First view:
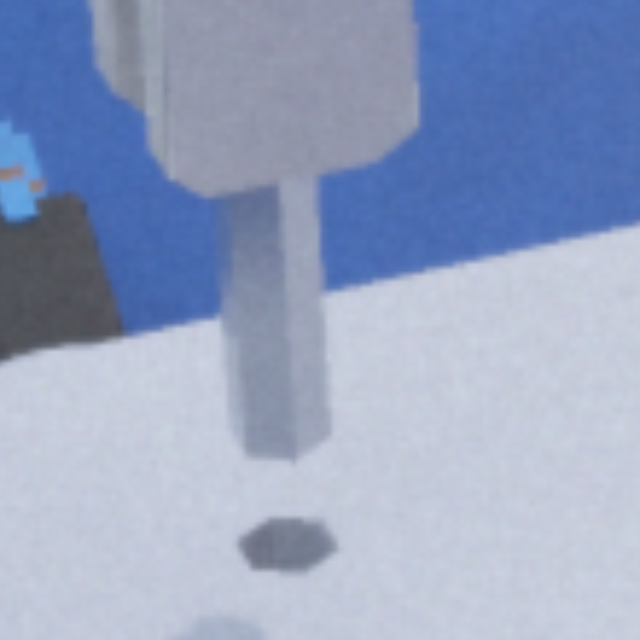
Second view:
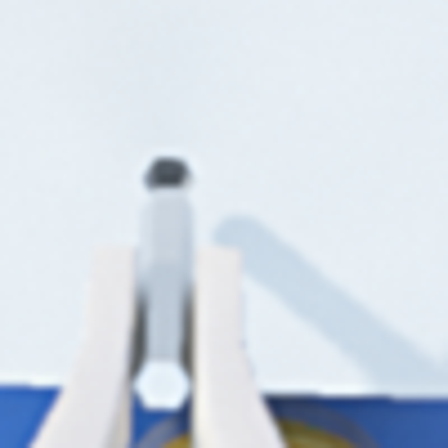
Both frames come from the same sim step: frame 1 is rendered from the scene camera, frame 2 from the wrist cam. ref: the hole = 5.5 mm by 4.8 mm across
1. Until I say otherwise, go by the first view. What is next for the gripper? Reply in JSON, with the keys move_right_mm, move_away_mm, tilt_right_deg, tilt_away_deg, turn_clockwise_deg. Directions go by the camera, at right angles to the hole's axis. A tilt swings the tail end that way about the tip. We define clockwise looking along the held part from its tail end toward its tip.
{"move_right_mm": 0.0, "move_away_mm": 0.0, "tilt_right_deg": 0, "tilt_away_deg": 0, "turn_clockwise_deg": 0}
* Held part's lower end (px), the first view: (280, 438)
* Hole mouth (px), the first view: (287, 545)
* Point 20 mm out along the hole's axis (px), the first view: (265, 210)
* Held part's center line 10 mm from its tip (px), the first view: (269, 270)
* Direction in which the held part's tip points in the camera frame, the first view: [0.01, 0.83, 0.56]
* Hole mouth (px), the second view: (168, 180)
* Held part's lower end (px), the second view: (168, 209)
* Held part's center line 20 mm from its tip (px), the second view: (164, 310)
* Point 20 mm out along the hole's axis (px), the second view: (165, 275)
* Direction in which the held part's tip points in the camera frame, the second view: [0.01, -0.47, 0.88]
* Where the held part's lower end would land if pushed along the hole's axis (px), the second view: (168, 180)
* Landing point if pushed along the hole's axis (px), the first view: (287, 545)

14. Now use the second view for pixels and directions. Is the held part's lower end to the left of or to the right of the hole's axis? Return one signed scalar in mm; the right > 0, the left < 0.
0

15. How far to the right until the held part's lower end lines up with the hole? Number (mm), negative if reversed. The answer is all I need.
0
